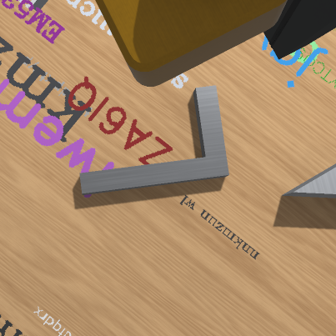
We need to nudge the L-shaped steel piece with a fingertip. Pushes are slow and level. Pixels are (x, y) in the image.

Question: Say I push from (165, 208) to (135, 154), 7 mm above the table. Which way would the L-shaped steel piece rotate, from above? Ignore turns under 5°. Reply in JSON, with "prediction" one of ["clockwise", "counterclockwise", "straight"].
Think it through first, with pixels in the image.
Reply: In the image, it goes mostly up.
The center of mass is at (171, 158).
The push's line passes left of the center of mass.
Pushing up, left of the center of mass, turns it clockwise.
Answer: {"prediction": "clockwise"}
